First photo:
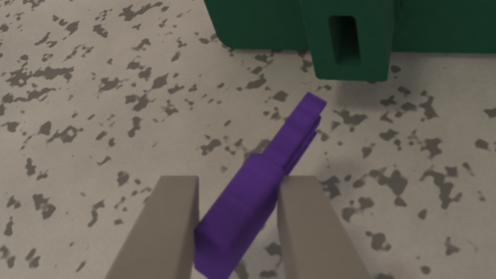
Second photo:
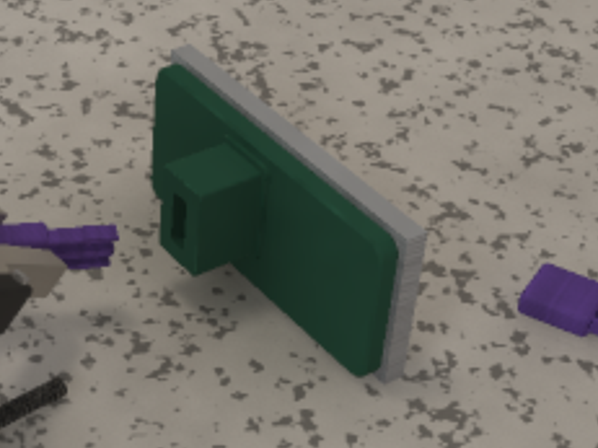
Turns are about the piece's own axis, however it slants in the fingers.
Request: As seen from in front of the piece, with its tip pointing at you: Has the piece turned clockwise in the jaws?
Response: No

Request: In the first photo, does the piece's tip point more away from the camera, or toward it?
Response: Away
